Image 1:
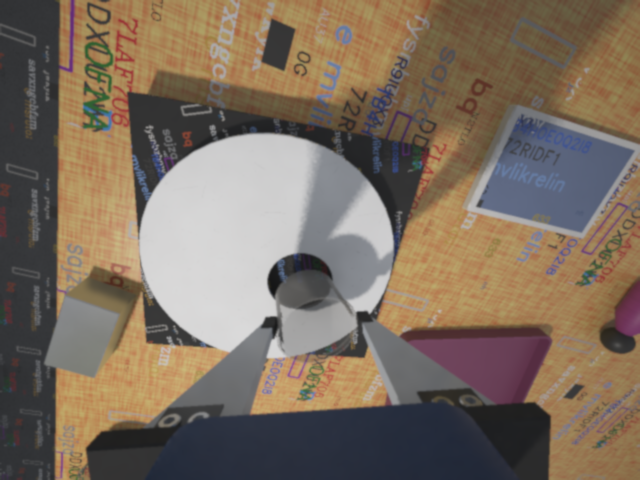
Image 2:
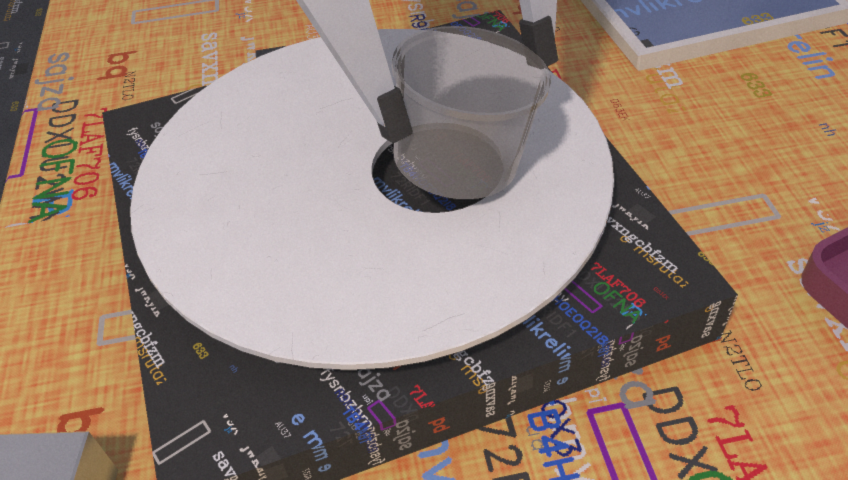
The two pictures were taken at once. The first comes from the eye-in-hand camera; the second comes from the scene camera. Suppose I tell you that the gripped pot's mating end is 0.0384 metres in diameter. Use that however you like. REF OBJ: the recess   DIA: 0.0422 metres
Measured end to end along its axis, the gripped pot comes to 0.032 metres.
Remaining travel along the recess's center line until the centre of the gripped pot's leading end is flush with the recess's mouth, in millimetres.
6.4 mm
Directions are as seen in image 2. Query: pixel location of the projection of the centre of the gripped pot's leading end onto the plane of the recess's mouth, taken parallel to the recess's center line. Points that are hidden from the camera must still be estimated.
[456, 172]
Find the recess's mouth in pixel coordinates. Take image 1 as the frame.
[300, 282]
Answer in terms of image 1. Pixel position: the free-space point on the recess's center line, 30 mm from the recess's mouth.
[301, 312]
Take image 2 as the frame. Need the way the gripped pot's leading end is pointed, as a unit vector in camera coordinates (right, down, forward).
[-0.11, 0.71, 0.70]
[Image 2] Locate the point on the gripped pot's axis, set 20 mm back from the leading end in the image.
[465, 103]
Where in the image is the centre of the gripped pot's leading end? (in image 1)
[305, 296]
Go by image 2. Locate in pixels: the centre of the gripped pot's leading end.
[455, 157]
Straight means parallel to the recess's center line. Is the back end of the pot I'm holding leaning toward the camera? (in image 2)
No.
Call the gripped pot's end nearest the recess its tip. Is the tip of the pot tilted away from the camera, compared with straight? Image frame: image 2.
No
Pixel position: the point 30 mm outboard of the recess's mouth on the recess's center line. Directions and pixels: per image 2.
[433, 88]
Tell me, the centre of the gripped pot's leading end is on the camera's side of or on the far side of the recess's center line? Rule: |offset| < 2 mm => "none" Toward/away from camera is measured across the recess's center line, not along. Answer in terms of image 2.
camera's side
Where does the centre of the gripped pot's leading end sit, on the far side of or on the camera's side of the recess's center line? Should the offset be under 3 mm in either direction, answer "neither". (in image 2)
camera's side
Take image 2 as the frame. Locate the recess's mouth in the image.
[437, 165]
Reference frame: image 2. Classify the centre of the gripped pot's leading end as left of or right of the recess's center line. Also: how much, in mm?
5.8 mm right
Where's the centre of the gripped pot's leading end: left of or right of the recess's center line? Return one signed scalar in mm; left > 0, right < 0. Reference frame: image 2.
-5.8
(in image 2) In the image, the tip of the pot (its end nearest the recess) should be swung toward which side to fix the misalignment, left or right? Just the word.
right
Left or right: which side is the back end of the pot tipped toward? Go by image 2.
Right
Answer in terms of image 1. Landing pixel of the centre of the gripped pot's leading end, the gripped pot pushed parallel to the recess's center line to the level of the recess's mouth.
[305, 290]
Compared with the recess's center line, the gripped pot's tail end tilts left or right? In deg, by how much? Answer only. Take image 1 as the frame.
10 degrees right
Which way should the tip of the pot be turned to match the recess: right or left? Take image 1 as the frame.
Right
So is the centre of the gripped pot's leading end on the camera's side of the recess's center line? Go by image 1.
no
